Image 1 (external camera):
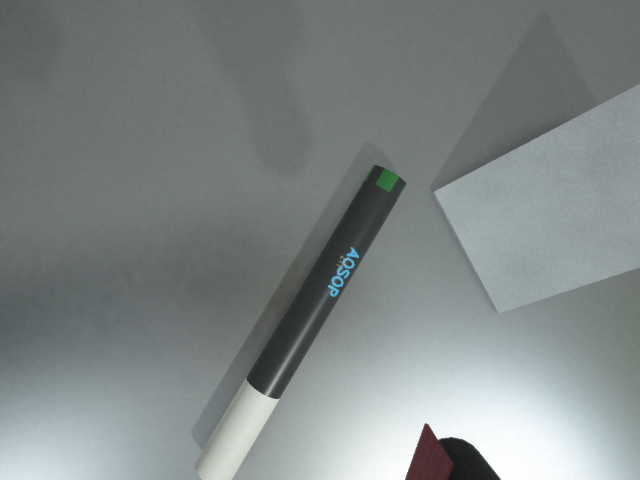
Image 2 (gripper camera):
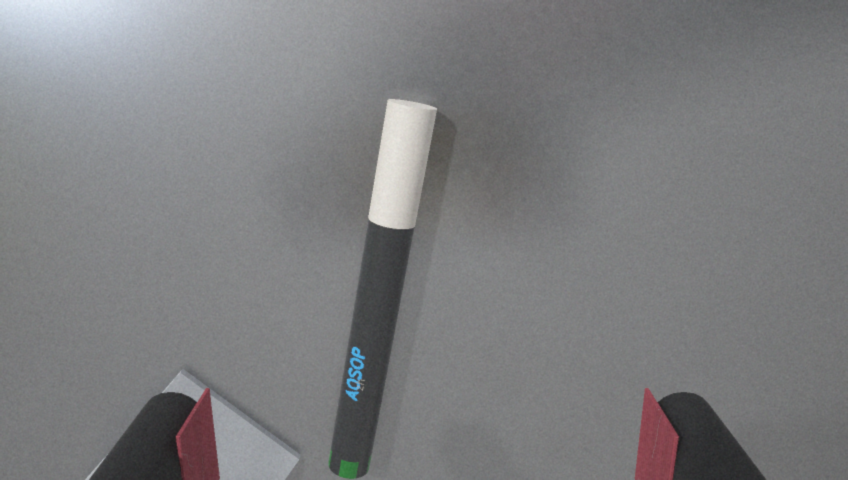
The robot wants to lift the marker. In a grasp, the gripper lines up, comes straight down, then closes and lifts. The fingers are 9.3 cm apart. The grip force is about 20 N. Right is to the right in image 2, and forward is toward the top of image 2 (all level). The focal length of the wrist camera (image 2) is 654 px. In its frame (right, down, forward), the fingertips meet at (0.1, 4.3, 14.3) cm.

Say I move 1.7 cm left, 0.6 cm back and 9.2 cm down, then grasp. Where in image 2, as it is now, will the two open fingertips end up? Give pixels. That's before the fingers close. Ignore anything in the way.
(247, 296) and (508, 296)

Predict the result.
It's held firmly, and lifts cleanly.
